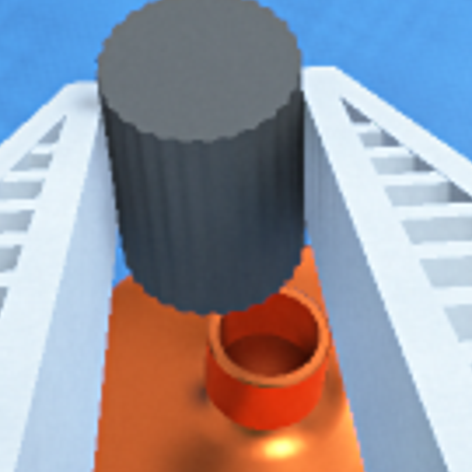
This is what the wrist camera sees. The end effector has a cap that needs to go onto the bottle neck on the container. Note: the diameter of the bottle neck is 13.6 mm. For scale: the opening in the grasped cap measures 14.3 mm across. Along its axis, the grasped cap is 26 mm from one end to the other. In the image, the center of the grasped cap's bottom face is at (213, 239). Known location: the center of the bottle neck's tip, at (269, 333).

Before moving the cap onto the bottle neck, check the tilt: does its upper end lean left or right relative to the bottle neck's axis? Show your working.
Bottom at (213, 239)
20 mm back along its center line: (202, 108)
If it were straight, that would be at (222, 111)
The difference has a component of 20.2 px left
At about 10.85 px/mm, that's 20.2 / 10.85 = 1.9 mm
Its upper end leans asin(1.9 / 20) = 5° that way, so its bottom points right
Answer: Left
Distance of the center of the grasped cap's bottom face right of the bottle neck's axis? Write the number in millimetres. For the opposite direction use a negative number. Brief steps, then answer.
Bottom at (213, 239), bottle neck at (269, 333)
Gap along the axis ≈ 17.3 mm
Pushed straight on, it lands at (207, 333)
Its miss has a component of 61.9 px left
Scale that way ≈ 9.21 px/mm
Offset = 61.9 / 9.21 = 6.7 mm
Answer: -6.7
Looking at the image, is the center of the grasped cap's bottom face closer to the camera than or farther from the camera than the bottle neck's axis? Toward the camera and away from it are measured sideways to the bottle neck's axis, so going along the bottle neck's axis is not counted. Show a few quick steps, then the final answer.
Bottom at (213, 239), bottle neck at (269, 333)
Gap along the axis ≈ 17.3 mm
Pushed straight on, it lands at (207, 333)
Its miss has a component of 6.7 px closer to the camera
Scale that way ≈ 7.76 px/mm
Offset = 6.7 / 7.76 = 0.9 mm
Answer: Closer
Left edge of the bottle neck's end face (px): (207, 327)
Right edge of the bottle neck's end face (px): (331, 339)
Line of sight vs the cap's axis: 37°
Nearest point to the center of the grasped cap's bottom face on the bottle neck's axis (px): (280, 239)
